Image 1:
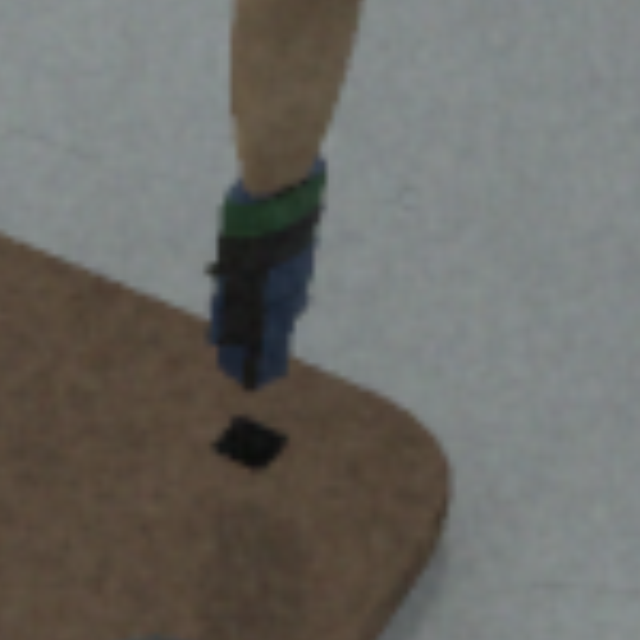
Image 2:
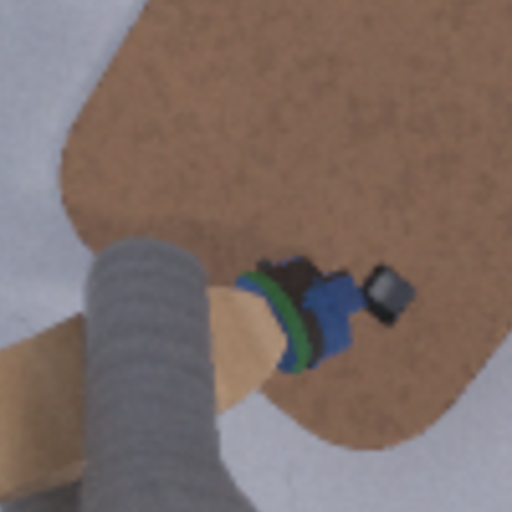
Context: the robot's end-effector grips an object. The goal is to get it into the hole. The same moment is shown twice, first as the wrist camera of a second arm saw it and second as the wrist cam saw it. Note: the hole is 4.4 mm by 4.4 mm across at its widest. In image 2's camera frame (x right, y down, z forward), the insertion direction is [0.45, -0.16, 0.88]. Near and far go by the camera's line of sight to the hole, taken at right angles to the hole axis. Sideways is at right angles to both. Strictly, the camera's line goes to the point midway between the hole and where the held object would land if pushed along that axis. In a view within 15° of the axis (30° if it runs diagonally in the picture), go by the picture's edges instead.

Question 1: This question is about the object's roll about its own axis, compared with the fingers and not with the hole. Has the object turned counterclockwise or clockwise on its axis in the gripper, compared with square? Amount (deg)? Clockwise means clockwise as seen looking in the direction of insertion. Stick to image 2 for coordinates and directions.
Can't tell exactly from this view: somewhere between 29 degrees clockwise and 1 degree counterclockwise. A closer look or another angle would help.
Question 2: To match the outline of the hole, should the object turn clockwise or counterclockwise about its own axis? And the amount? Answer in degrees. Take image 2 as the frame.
Hard to tell from this view: probably between 5 degrees counterclockwise and 36 degrees counterclockwise. A closer look or another angle would help.
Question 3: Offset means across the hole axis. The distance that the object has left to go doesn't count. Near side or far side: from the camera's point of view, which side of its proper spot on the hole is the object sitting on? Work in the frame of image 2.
Far side
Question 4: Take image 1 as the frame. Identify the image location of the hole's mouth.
(250, 443)
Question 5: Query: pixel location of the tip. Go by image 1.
(251, 369)
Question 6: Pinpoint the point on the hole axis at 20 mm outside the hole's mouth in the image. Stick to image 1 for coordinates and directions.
(276, 247)
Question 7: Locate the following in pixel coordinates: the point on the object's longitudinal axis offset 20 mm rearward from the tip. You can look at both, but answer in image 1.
(279, 159)
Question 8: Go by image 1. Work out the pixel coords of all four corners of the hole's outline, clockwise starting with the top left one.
(238, 415), (289, 437), (262, 472), (211, 449)
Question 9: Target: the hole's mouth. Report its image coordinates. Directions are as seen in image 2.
(385, 294)
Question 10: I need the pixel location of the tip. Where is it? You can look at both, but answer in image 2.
(339, 296)
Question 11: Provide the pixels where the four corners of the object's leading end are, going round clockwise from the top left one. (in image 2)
(310, 287), (346, 266), (368, 304), (332, 325)
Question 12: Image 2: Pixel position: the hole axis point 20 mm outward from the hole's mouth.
(312, 325)
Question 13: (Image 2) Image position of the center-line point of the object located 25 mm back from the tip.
(232, 337)
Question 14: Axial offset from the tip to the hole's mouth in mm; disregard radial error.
9.2 mm
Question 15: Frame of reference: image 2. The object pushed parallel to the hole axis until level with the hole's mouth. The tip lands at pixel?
(371, 283)
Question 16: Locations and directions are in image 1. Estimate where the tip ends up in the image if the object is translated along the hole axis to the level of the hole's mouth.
(240, 456)
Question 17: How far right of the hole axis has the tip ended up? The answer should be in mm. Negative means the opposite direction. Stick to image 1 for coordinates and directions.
-0.7
